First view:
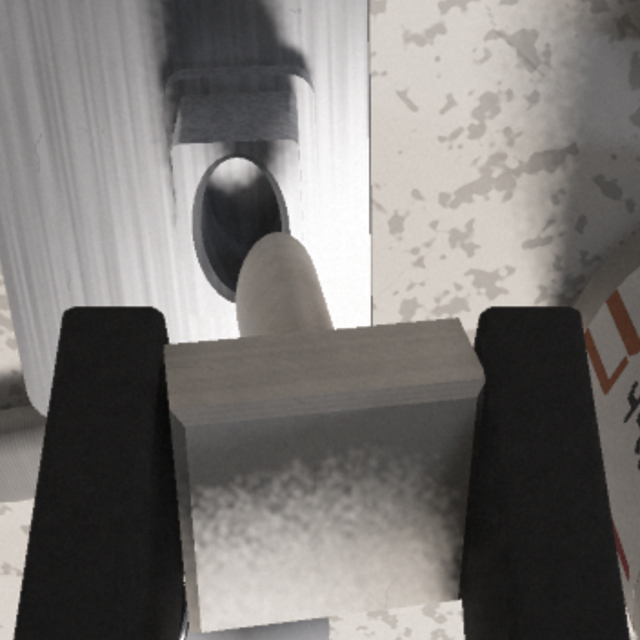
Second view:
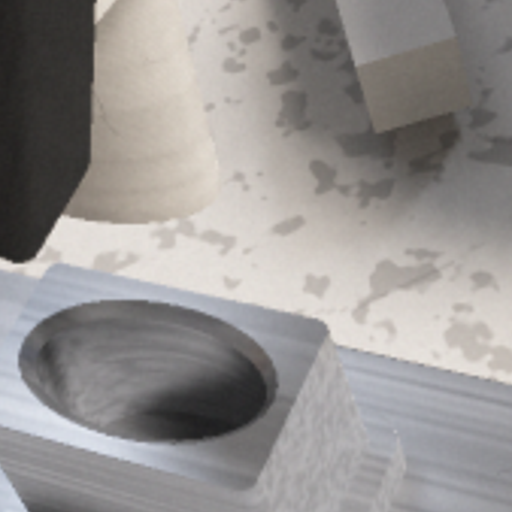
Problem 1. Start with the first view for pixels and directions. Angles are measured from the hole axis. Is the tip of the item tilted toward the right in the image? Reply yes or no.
no
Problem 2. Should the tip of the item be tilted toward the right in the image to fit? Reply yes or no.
yes
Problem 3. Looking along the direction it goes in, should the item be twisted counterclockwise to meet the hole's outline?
Yes.
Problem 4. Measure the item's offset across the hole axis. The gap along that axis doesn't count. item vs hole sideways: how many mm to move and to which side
4.1 mm, left
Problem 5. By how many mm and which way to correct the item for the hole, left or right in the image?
4.1 mm left
